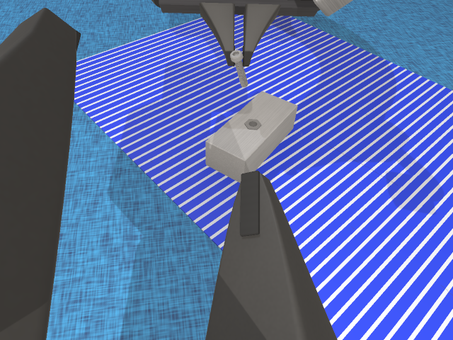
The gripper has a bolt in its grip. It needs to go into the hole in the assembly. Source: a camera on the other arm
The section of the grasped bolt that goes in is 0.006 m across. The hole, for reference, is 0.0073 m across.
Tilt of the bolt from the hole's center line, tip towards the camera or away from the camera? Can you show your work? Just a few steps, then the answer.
Tip at (244, 84)
30 mm back along its center line: (236, 55)
If it were straight, that would be at (247, 50)
The difference has a component of 3.9 px towards the camera
At about 0.68 px/mm, that's 3.9 / 0.68 = 5.7 mm
Its top leans asin(5.7 / 30) = 11° that way, so its tip points away from the camera
So: Away
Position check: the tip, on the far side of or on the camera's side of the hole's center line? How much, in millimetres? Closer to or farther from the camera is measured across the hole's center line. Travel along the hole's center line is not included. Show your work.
Tip at (244, 84), hole at (253, 123)
Gap along the axis ≈ 33.7 mm
Pushed straight in, it lands at (242, 117)
Its miss has a component of 5.3 px away from the camera
Scale that way ≈ 0.73 px/mm
Offset = 5.3 / 0.73 = 7.3 mm
So: Far side, 7.3 mm
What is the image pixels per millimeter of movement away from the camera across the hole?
0.7
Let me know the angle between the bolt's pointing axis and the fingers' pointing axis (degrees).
57°
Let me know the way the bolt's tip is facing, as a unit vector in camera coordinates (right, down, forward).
[0.24, 0.55, 0.80]
